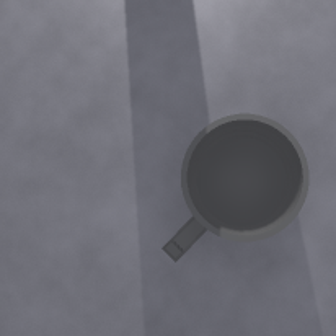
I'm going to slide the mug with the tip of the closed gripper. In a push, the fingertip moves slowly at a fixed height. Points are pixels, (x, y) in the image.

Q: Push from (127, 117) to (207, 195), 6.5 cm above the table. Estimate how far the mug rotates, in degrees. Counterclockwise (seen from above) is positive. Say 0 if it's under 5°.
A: 17
